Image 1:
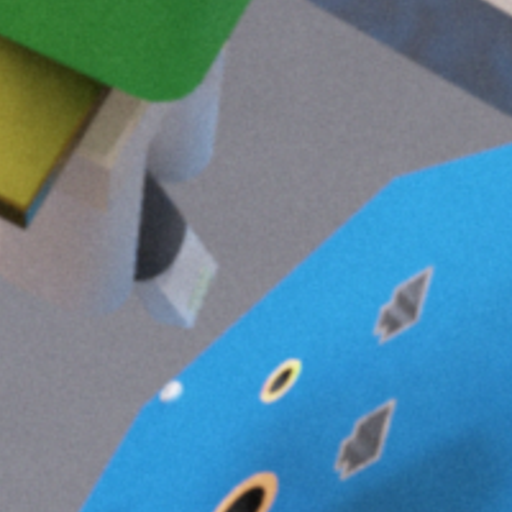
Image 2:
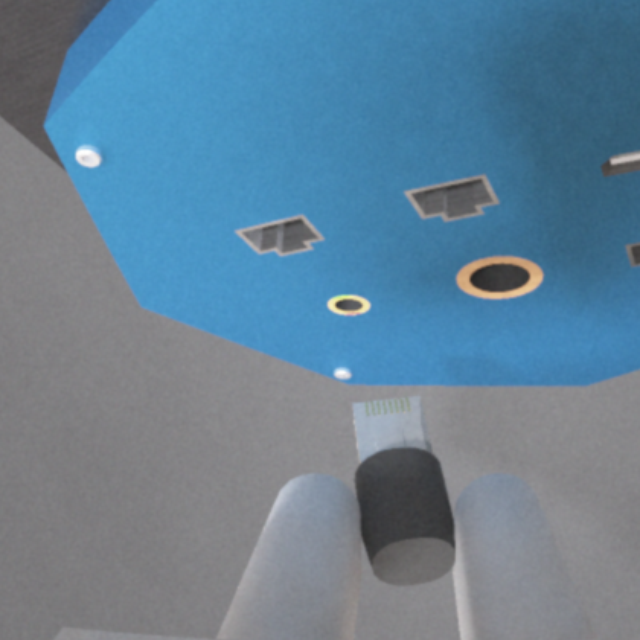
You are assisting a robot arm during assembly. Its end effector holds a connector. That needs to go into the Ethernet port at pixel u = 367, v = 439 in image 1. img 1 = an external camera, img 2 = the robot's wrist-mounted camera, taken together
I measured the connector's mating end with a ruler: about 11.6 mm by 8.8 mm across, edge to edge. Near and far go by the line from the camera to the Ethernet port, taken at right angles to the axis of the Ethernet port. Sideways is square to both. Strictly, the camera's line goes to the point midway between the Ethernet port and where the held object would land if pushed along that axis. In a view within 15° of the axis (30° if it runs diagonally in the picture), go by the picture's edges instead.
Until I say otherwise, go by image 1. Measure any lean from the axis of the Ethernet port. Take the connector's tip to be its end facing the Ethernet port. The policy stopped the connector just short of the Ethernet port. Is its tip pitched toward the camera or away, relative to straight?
Its tip is pitched away from the camera.
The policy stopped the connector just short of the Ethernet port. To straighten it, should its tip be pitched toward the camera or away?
Its tip should be pitched toward the camera.
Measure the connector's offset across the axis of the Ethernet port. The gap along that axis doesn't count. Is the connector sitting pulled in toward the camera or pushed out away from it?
Pushed out away from the camera, 25 mm.
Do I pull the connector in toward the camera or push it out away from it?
Pull it in toward the camera, 25 mm.
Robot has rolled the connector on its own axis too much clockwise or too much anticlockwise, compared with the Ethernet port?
clockwise
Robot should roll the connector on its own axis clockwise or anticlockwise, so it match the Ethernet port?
anticlockwise
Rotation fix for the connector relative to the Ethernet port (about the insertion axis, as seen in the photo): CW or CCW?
CCW
